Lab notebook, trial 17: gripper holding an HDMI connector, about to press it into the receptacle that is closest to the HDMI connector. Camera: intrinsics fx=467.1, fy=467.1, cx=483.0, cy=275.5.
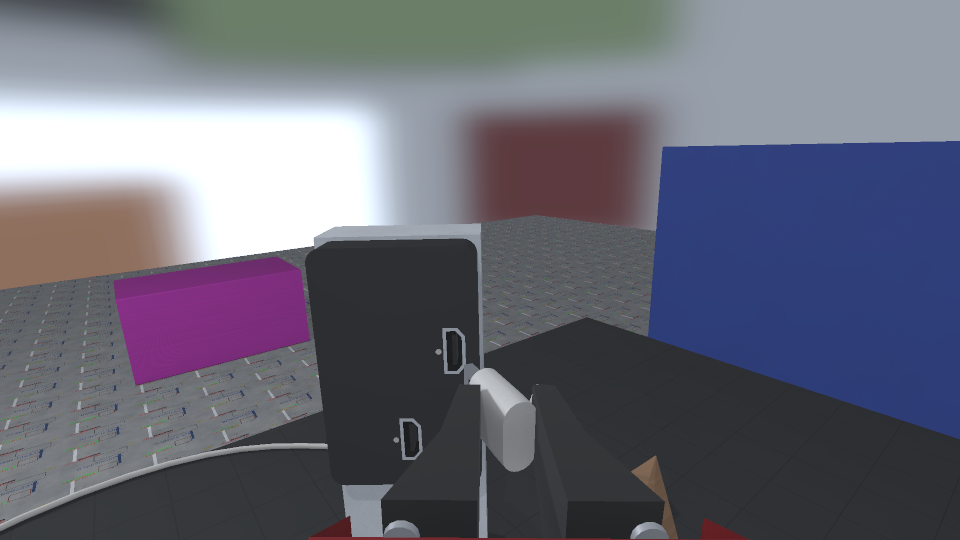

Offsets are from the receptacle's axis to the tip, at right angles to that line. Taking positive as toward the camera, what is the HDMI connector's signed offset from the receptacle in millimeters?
+1 mm
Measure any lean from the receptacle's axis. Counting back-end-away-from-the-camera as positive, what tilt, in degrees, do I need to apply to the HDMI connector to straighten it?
4 degrees
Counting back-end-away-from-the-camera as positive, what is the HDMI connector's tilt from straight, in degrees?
-4 degrees
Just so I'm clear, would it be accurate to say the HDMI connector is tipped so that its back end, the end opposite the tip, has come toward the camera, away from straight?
Yes
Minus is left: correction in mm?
-6 mm
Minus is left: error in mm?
6 mm
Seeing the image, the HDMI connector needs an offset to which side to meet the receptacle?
The left
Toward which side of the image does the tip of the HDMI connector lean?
Left
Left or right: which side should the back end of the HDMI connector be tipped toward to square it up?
Left
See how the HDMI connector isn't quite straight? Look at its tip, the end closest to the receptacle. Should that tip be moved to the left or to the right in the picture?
Right
